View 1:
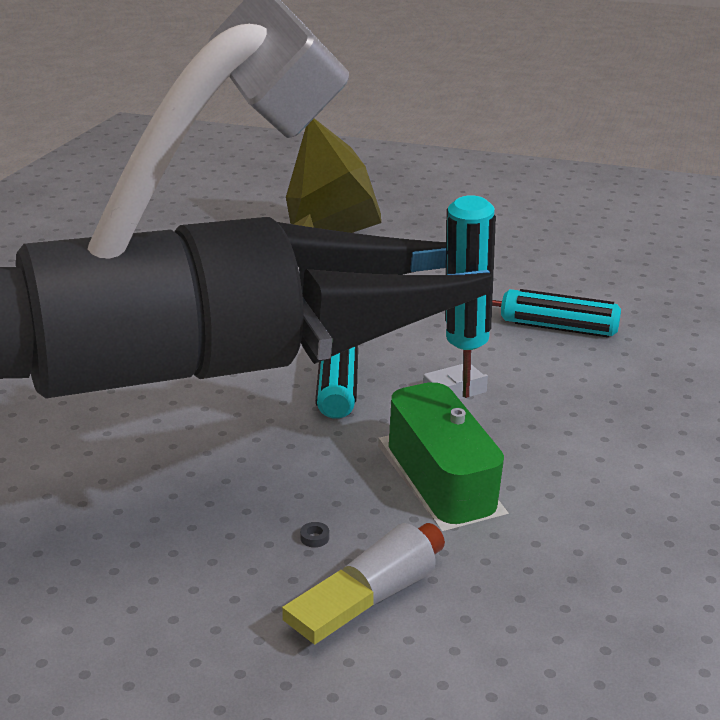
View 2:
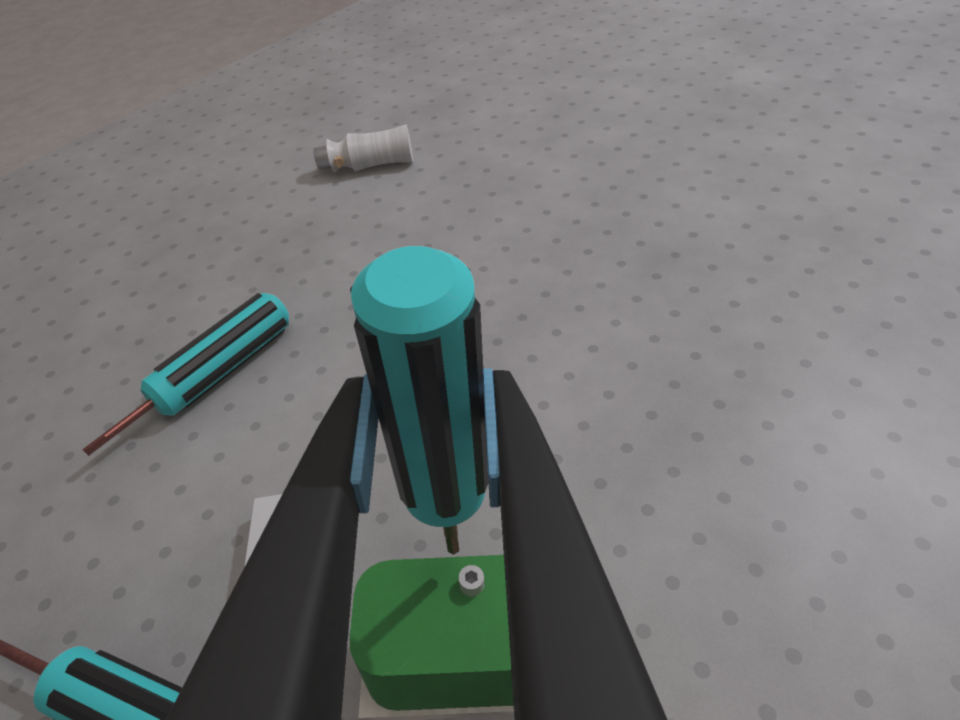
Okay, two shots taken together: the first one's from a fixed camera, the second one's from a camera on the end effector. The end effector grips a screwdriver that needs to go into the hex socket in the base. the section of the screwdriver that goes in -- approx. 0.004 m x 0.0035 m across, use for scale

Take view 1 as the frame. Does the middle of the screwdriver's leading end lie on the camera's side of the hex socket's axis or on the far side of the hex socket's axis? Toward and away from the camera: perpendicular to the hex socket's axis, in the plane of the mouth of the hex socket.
far side

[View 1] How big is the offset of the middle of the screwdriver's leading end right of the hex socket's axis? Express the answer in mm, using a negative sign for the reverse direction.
3

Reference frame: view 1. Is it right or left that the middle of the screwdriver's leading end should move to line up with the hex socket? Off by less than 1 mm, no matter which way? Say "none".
left

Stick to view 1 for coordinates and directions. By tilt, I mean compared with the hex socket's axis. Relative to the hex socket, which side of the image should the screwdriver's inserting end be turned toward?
Left

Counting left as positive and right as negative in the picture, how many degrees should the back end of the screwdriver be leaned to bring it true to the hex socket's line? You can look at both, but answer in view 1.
-3.6°

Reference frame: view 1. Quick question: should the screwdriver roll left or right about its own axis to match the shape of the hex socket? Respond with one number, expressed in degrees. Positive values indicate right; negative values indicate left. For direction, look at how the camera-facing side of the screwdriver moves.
-1.6

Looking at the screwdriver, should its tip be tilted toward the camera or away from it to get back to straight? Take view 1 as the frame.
toward

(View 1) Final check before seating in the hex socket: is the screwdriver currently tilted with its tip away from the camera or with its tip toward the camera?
It is tilted with its tip 1.8° away from the camera.
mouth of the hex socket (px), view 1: (458, 412)
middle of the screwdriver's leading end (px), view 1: (466, 396)
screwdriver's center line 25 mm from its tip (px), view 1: (467, 356)
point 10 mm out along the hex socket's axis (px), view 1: (459, 396)
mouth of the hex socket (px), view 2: (471, 577)
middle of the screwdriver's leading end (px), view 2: (453, 548)
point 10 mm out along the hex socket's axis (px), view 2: (469, 561)
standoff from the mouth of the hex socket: 5 mm
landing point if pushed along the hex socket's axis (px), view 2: (454, 557)
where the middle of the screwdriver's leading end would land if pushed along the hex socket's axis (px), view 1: (465, 404)

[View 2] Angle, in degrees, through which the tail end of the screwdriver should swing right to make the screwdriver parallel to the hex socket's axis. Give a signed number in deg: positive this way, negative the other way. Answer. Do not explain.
0.6

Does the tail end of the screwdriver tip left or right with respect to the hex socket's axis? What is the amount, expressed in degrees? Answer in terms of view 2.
0.6 degrees left
